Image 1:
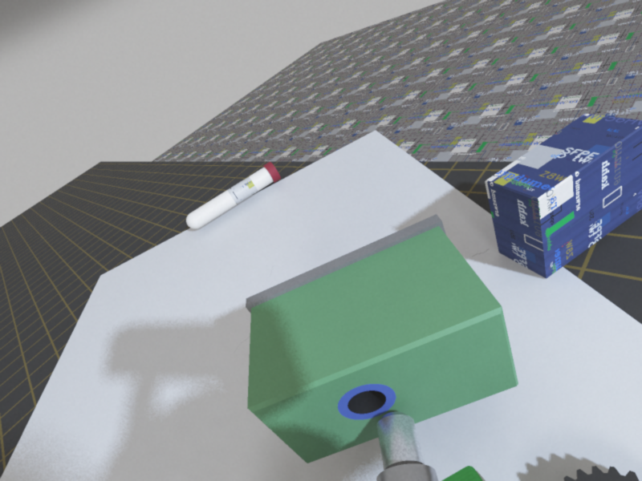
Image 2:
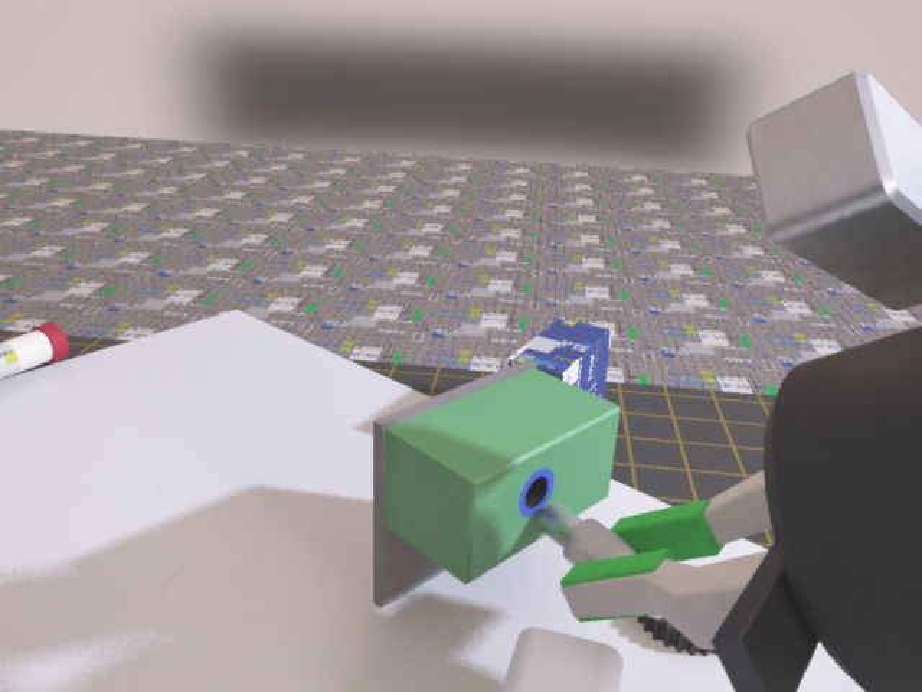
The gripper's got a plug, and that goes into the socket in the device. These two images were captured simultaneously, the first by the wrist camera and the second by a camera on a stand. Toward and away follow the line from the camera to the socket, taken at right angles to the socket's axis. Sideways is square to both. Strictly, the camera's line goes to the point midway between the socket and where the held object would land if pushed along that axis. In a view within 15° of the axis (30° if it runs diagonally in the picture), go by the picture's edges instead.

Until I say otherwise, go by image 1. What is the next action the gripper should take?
Swing the plug's back end 5.7° right and 2.4° toward the camera, pivoting on its tip. Shift the plug 5.7 mm left and 8.1 mm toward the camera. Then push it straight in.
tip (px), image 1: [394, 418]
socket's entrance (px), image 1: [366, 402]
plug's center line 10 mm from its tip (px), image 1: [402, 458]
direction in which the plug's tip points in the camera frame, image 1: [-0.05, -0.60, 0.80]
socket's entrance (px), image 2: [536, 492]
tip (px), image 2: [547, 514]
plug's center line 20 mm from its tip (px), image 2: [596, 551]
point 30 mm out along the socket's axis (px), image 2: [621, 541]
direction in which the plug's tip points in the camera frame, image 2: [-0.61, -0.36, 0.71]
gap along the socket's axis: 1.5 mm
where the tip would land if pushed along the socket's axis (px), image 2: [543, 512]
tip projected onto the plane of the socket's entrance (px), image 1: [392, 413]

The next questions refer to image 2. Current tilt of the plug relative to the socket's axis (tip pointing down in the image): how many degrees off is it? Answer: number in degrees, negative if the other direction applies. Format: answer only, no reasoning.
-5.0

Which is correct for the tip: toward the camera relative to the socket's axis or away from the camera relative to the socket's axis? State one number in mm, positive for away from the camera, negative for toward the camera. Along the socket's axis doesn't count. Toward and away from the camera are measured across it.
9.1

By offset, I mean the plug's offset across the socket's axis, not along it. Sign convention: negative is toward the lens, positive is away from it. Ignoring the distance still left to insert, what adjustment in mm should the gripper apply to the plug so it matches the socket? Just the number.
-9.1
